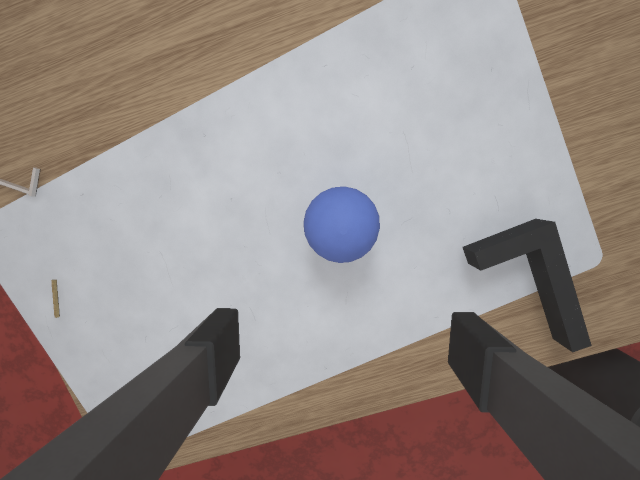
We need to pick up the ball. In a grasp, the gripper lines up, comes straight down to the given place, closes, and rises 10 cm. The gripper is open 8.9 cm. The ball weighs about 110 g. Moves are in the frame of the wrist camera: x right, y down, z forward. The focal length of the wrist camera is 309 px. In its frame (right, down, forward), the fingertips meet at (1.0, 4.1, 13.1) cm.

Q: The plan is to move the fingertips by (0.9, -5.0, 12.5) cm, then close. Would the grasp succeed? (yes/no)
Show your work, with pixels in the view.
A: Open fingertips: (289, 228) and (397, 229)
Their height above the table: 6.4 cm
Way in: clear.
The fingers overlap it by 0.6 cm from their tips.
They meet a corner or a slope.
That's too steep for friction to hold.
Answer: no
